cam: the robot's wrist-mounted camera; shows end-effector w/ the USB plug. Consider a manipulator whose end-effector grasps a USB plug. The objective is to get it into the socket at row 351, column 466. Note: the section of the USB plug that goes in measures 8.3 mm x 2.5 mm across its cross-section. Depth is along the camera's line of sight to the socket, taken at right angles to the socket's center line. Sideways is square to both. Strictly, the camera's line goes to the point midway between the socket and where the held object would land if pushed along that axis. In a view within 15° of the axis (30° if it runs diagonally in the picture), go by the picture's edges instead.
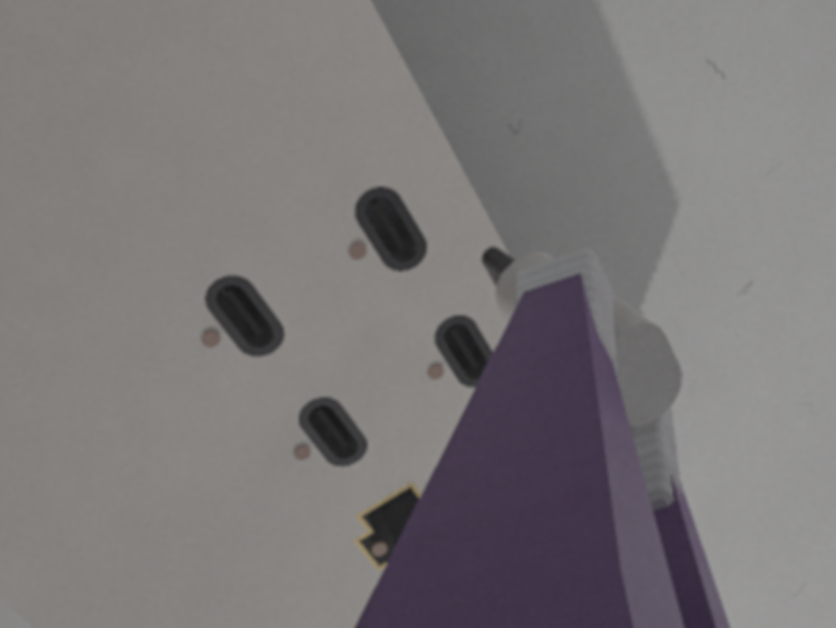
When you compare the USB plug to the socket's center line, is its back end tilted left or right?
right

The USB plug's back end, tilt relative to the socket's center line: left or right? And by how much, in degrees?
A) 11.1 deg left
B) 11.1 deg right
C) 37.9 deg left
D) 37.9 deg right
B

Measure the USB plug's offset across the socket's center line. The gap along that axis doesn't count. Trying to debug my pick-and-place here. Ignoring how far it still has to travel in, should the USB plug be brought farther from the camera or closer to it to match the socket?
Farther

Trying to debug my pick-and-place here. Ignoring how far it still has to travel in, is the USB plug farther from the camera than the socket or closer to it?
Closer

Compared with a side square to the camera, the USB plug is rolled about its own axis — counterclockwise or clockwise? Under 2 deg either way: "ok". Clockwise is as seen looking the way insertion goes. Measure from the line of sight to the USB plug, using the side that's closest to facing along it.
clockwise

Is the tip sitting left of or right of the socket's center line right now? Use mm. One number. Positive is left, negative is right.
-8.1

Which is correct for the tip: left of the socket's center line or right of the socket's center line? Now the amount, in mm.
right, 8.1 mm

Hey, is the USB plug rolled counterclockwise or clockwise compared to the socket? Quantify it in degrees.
counterclockwise, 0.4 deg
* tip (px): [501, 276]
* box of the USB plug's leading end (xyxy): [480, 245, 522, 305]
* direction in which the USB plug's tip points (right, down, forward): [-0.51, -0.38, 0.77]
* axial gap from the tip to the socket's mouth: 8.9 mm
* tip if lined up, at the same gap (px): [489, 390]
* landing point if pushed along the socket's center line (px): [477, 241]
